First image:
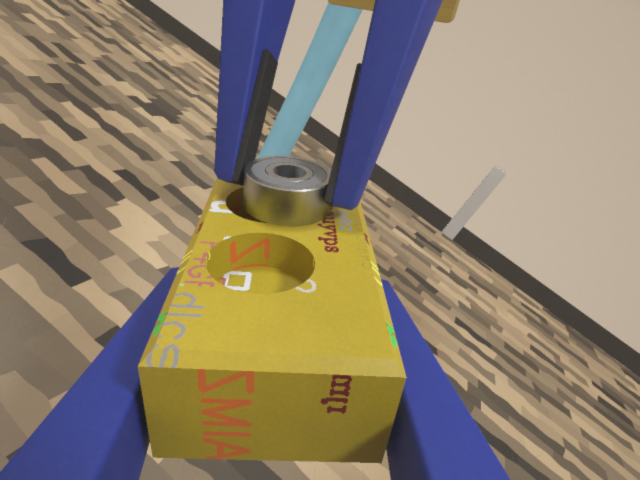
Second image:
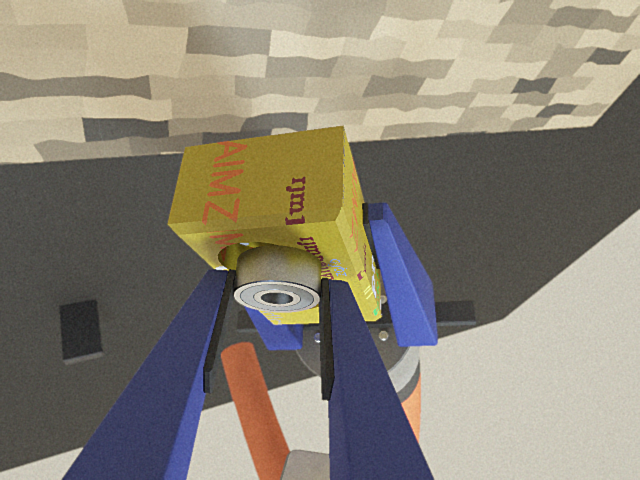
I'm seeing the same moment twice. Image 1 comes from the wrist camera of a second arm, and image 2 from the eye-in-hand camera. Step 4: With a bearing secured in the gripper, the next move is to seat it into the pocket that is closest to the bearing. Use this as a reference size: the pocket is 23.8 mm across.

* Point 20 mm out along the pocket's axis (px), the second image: [253, 332]
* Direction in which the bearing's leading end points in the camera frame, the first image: [-0.12, 0.85, 0.51]
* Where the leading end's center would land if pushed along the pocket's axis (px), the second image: [279, 263]

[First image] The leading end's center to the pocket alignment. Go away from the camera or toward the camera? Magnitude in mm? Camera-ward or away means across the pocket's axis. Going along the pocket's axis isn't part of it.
Away, 2.0 mm

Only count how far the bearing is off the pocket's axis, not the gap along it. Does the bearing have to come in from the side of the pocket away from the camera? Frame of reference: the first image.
No
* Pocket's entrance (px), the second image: [261, 261]
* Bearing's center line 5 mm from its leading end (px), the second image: [278, 281]
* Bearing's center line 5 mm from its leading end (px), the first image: [288, 188]
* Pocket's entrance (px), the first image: [269, 202]
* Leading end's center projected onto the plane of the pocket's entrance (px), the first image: [286, 206]
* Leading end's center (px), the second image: [279, 264]
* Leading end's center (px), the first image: [286, 205]

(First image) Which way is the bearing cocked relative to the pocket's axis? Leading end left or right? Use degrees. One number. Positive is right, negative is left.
-1
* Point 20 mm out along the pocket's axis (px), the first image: [272, 130]

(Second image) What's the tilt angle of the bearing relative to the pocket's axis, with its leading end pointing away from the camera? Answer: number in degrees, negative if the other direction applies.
1
